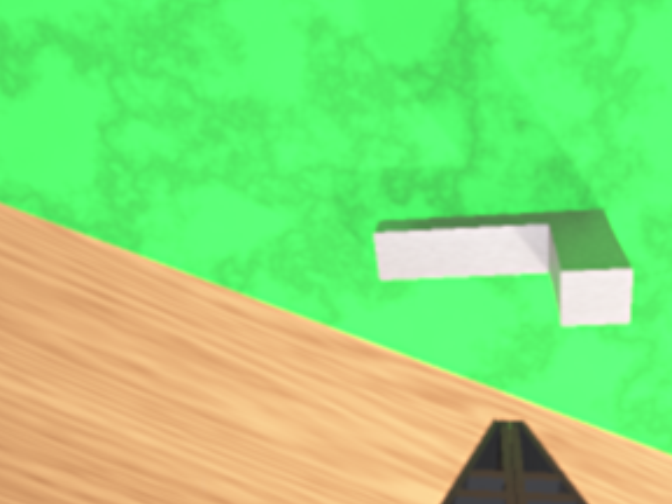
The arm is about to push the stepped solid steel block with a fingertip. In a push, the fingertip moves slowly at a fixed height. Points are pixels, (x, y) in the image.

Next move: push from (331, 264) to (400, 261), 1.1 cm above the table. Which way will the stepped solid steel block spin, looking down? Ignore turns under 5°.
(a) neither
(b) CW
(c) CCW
a
